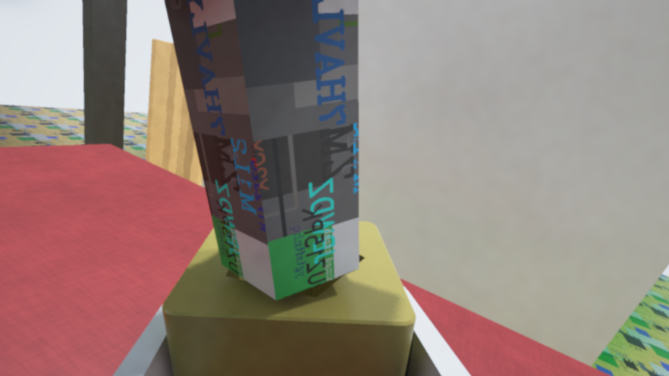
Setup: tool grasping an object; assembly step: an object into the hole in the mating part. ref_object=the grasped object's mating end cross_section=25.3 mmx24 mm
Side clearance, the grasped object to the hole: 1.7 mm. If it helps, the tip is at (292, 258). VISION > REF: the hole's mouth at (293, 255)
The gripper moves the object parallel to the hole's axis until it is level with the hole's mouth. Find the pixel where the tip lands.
(292, 271)

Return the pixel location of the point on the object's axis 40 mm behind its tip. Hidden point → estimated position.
(266, 16)

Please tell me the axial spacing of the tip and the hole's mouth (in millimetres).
3.0 mm

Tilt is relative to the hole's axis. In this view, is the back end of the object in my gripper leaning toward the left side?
Yes

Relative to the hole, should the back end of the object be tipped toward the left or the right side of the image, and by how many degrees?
Toward the right side, 6 degrees

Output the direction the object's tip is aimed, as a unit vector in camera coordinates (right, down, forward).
[0.08, 0.90, 0.43]

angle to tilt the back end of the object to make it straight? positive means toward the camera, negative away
-3°

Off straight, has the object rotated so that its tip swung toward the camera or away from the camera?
Away from the camera

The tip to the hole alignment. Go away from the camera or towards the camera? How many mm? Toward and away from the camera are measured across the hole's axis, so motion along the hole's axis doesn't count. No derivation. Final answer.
away, 6.6 mm

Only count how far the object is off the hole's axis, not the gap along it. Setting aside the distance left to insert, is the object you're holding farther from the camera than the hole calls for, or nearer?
Nearer

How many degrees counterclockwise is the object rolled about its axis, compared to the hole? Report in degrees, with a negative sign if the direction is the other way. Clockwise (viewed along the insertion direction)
-26

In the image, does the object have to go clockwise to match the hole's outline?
No.

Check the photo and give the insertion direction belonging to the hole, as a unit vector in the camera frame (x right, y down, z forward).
[-0.02, 0.92, 0.39]
